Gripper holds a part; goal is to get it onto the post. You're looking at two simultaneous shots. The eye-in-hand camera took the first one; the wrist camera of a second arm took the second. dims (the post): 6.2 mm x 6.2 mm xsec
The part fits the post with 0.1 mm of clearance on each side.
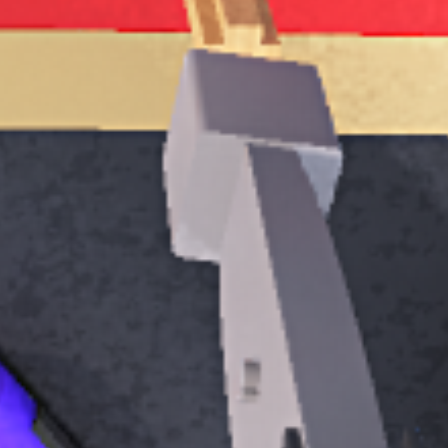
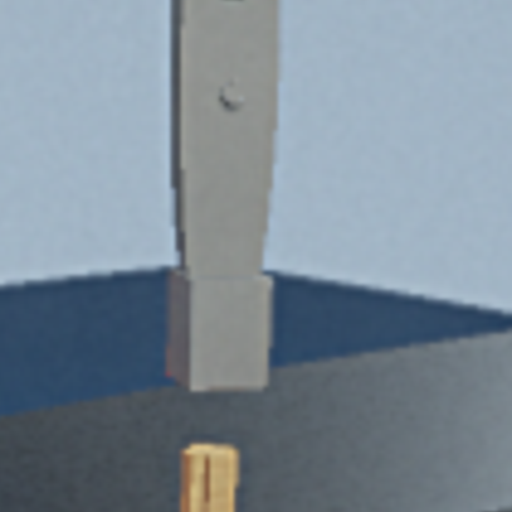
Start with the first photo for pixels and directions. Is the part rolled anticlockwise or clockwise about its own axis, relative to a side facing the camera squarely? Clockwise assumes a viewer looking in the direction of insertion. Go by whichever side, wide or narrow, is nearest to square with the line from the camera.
Clockwise
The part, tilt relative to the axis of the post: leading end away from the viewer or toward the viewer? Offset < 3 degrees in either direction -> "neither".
neither
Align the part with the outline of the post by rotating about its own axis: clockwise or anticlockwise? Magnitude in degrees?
7 degrees anticlockwise
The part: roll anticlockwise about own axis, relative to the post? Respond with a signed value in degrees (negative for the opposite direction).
-7
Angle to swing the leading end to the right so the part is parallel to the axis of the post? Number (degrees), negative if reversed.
-1
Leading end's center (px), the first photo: (239, 114)
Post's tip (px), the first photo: (241, 61)
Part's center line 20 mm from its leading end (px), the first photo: (264, 248)
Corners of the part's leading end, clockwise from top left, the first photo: (186, 45), (320, 63), (290, 181), (160, 163)
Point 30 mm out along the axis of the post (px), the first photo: (293, 254)
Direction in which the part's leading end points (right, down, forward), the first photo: [0.05, -0.52, 0.85]
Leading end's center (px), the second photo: (216, 381)
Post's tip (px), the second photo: (209, 450)
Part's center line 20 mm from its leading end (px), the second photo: (220, 224)
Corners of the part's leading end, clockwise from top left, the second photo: (164, 374), (240, 370), (269, 389), (189, 393)
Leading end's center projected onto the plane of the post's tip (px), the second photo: (214, 452)
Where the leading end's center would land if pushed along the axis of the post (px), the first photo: (225, 61)
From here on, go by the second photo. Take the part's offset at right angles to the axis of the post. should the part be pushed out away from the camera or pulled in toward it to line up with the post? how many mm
pushed out away from the camera, 1.1 mm
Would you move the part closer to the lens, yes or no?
No
